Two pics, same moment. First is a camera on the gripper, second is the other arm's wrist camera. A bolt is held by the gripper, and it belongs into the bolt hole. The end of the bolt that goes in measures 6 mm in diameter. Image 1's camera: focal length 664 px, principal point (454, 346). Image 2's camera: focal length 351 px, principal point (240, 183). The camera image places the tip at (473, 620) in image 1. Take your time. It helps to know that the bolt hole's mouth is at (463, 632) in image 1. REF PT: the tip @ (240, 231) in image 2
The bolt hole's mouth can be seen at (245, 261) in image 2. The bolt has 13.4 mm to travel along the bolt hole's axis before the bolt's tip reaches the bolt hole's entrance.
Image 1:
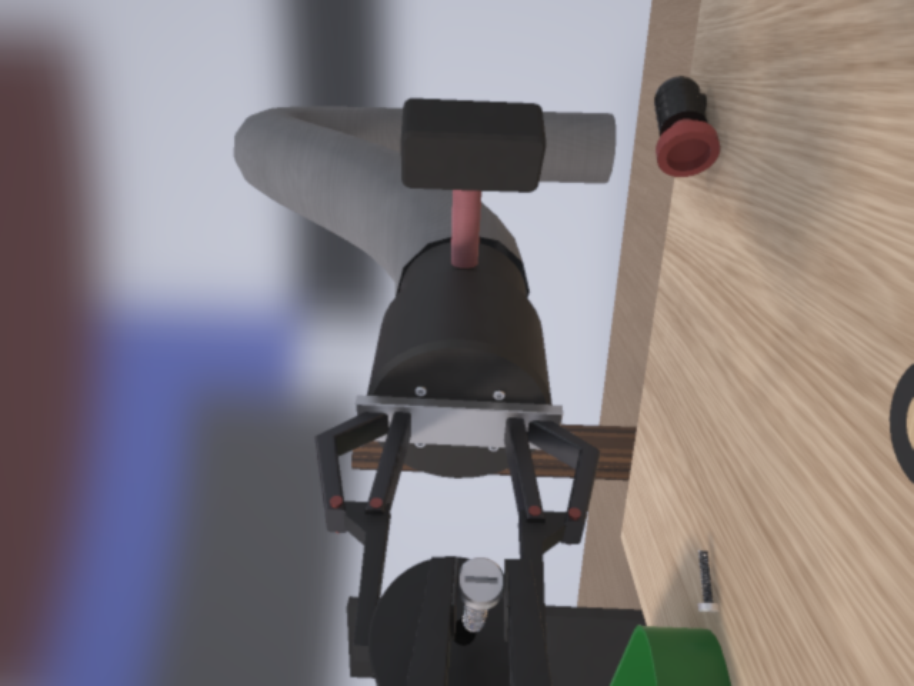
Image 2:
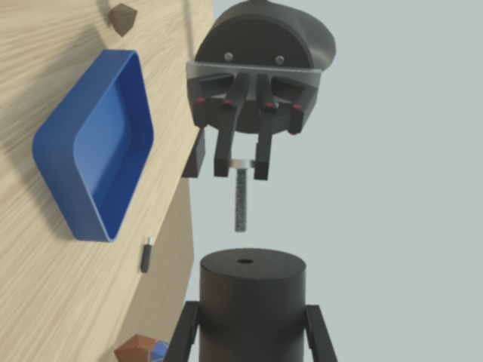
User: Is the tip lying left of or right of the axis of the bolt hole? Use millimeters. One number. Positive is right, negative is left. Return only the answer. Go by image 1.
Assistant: 2
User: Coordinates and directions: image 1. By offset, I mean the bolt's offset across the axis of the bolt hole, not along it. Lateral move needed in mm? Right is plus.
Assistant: -2 mm
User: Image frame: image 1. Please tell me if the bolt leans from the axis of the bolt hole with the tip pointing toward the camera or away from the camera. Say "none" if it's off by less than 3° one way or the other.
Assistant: none
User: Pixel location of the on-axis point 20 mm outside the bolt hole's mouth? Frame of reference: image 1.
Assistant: (466, 611)
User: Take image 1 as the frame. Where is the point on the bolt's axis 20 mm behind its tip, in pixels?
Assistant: (478, 597)
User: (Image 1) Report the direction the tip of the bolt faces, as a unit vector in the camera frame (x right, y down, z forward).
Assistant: [-0.03, 0.62, 0.78]
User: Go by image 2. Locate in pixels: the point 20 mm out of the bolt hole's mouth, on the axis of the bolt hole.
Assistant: (246, 217)
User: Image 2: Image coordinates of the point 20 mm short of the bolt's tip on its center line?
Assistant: (241, 187)
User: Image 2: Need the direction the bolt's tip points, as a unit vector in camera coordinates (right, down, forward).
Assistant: [-0.02, 1.00, 0.06]
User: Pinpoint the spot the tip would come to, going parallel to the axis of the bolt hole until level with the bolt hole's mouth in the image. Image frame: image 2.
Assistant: (240, 260)
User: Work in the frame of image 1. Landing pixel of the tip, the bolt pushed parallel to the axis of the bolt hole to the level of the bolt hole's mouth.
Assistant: (471, 634)
